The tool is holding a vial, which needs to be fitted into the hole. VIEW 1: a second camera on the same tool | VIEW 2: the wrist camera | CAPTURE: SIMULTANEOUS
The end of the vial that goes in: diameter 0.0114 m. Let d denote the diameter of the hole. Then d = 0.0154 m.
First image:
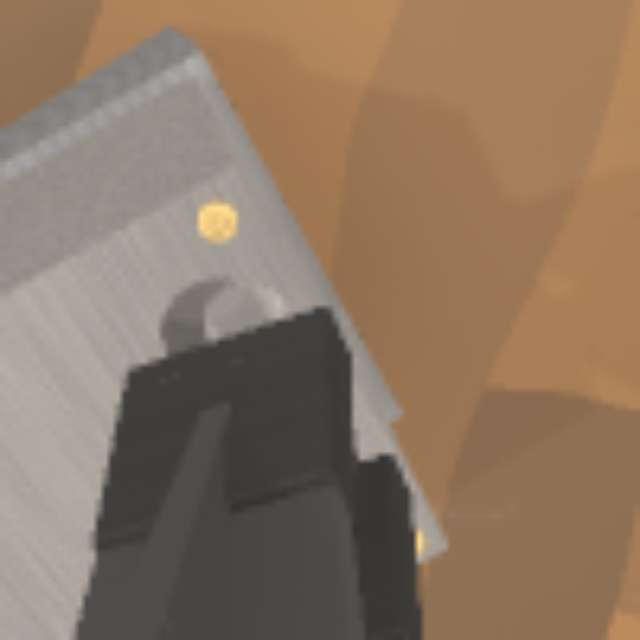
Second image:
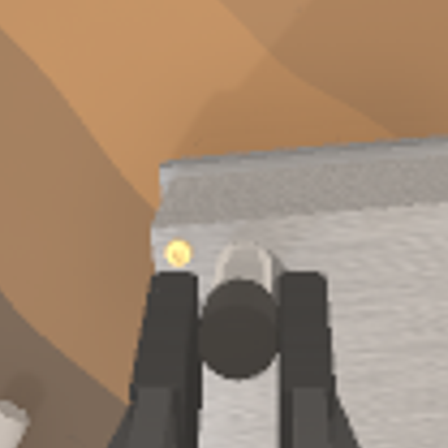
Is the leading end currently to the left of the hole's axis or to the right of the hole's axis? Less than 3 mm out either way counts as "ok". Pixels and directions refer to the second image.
ok
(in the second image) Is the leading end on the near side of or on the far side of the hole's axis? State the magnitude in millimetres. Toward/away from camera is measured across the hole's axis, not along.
4.3 mm to the near side
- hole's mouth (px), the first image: (215, 329)
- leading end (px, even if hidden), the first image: (243, 316)
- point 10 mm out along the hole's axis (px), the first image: (225, 361)
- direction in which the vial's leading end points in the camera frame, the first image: [-0.20, -0.43, 0.88]
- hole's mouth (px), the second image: (251, 281)
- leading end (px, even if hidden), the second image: (244, 266)
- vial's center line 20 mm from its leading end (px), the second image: (241, 300)
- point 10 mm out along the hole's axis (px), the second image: (250, 298)
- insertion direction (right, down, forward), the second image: [0.00, -0.31, 0.95]
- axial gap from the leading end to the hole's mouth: 2.9 mm
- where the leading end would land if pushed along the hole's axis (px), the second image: (244, 261)
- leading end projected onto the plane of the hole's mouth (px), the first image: (240, 307)
